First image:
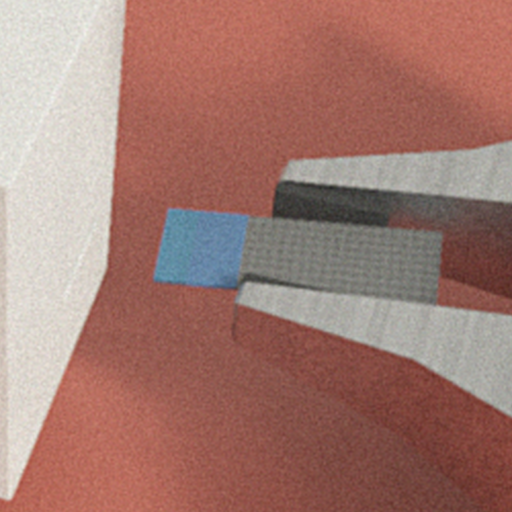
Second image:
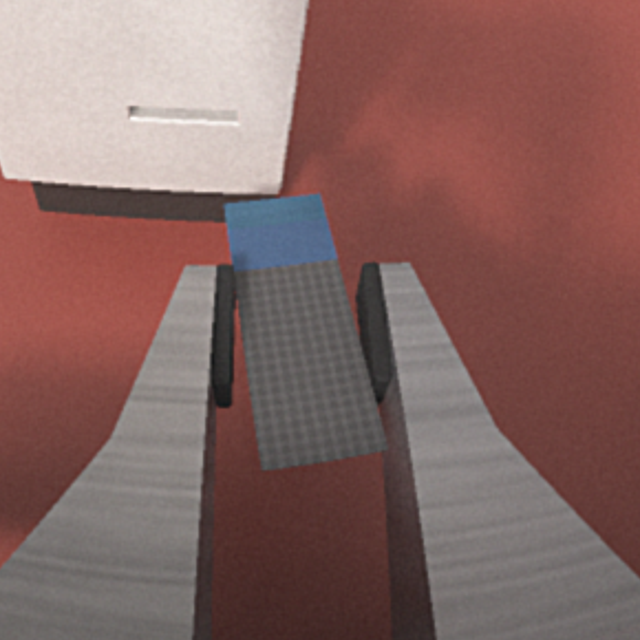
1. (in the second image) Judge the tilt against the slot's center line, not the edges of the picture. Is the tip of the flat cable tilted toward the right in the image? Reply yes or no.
no
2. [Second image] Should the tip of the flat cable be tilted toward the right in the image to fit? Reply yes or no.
yes
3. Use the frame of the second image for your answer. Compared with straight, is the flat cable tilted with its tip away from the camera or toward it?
It's tilted with its tip away from the camera.
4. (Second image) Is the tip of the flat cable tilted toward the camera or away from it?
away
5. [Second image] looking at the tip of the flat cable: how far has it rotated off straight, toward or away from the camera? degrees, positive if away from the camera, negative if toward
+5°
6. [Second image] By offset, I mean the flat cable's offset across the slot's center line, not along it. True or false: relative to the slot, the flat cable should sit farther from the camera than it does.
False
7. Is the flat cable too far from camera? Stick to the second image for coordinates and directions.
Yes
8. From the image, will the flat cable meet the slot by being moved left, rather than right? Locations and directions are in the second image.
Yes
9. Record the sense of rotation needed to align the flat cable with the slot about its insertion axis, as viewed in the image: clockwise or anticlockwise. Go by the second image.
clockwise
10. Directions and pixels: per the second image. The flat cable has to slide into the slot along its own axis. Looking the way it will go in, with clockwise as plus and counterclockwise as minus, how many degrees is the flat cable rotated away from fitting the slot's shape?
-4°
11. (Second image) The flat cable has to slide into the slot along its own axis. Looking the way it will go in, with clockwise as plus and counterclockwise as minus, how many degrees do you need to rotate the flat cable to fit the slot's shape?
+4°
